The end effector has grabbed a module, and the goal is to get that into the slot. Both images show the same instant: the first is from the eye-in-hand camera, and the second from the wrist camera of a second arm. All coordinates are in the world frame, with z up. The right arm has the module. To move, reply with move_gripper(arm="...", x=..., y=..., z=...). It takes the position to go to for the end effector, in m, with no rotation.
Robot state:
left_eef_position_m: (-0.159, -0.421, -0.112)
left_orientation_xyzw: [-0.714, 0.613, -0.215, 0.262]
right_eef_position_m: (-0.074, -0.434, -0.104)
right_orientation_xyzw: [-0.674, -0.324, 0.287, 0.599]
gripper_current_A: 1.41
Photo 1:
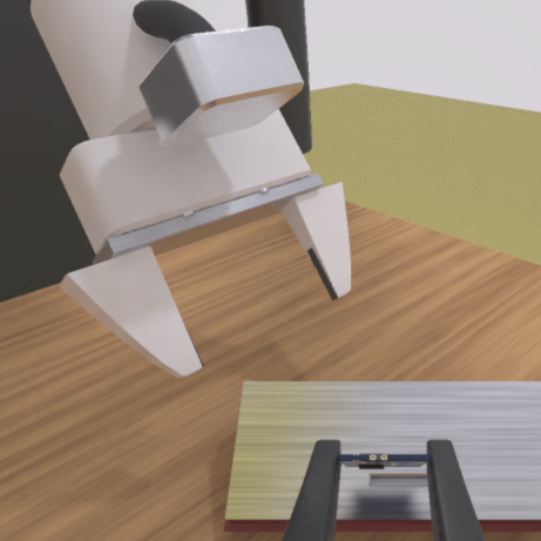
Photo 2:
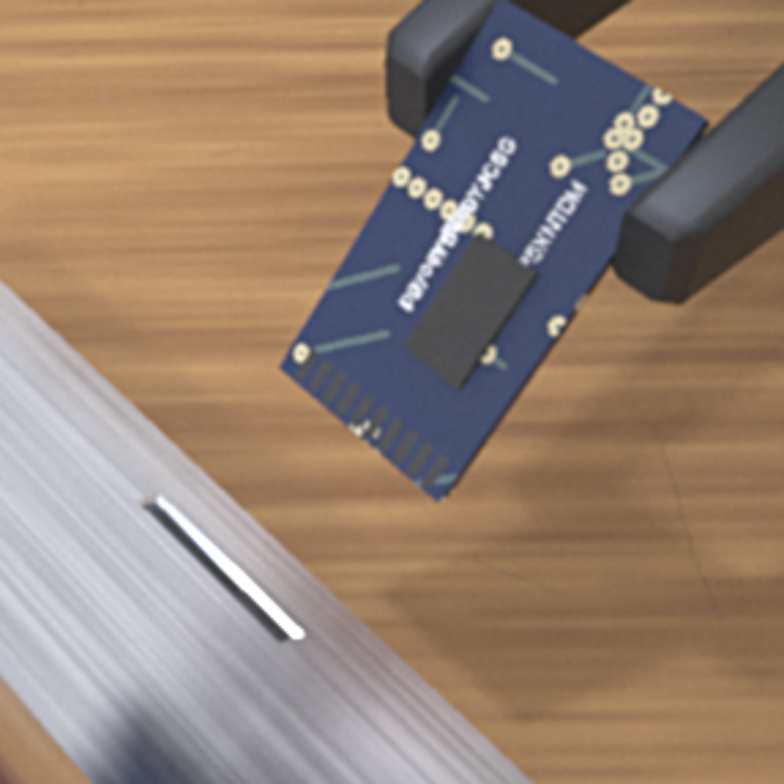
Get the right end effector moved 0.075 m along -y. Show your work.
Now at (-0.074, -0.434, -0.104)
Move by (0.000, -0.075, 0.000)
x: -0.074 + 0.000 = -0.074
y: -0.434 - 0.075 = -0.509
z: -0.104 + 0.000 = -0.104
Answer: move_gripper(arm="right", x=-0.074, y=-0.509, z=-0.104)

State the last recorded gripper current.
1.41 A
